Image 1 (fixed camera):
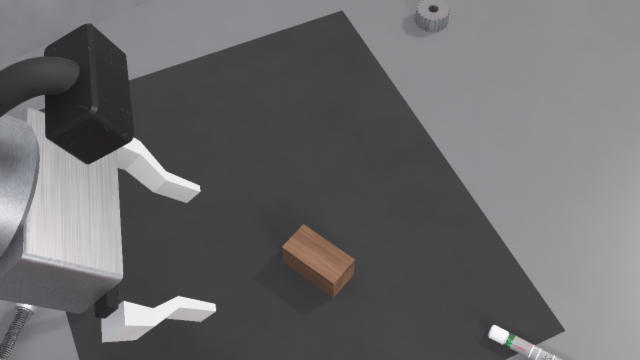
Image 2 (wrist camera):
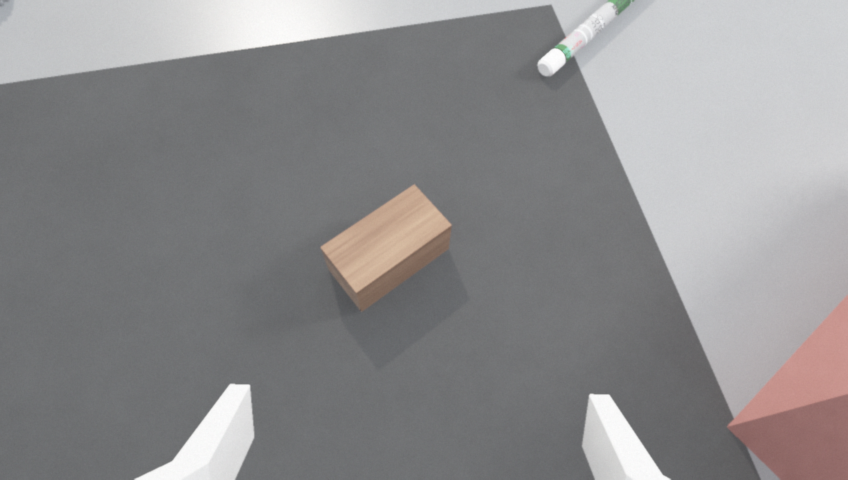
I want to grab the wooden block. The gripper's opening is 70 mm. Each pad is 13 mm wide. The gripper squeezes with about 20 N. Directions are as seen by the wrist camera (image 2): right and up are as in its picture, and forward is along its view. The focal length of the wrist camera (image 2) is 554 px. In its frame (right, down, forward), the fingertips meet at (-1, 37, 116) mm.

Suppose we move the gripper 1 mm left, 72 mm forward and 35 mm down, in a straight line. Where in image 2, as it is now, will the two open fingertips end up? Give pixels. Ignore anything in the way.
(314, 449) and (521, 455)

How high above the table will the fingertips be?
-10 mm

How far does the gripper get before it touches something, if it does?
About 66 mm

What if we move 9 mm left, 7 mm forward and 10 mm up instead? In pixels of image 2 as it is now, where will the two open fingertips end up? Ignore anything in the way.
(219, 357) and (534, 365)

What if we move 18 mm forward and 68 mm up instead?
(274, 107) and (564, 116)

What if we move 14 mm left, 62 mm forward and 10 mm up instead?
(267, 321) and (486, 327)
